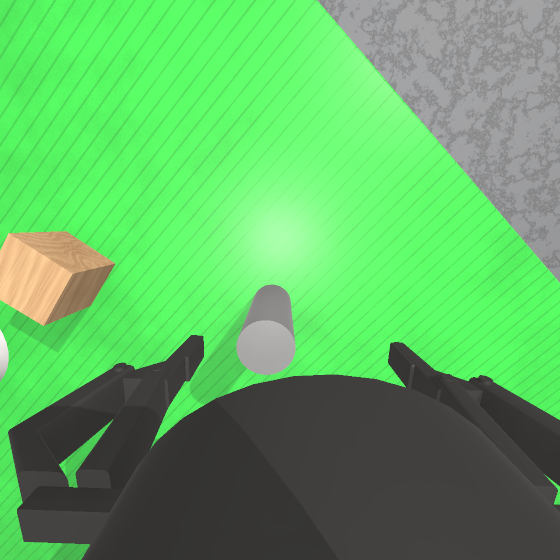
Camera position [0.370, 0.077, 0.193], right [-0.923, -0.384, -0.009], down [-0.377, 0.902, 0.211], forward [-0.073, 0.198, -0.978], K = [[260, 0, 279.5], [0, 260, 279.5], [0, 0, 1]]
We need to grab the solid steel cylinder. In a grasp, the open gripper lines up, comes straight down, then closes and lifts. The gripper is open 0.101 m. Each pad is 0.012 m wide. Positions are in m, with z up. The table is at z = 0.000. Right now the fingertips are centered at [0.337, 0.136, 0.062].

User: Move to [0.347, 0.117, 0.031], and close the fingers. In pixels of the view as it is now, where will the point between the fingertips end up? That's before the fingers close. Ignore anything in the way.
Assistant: [290, 296]

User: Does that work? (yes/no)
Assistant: no

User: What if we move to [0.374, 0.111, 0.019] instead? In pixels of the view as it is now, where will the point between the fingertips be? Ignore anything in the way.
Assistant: [256, 269]

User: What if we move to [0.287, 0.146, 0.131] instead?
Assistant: [442, 541]
